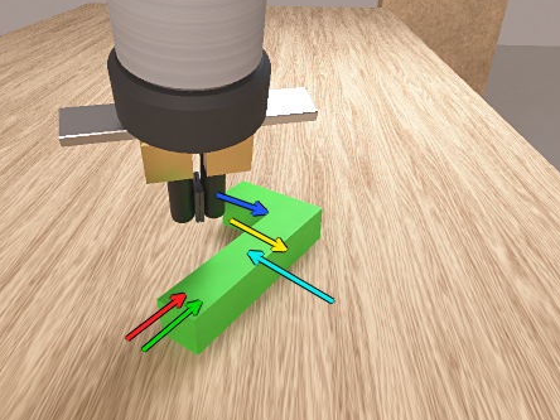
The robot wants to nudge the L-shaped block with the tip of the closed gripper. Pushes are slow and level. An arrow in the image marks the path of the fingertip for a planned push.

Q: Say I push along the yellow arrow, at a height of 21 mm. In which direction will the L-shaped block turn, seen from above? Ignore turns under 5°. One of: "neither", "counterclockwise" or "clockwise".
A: clockwise
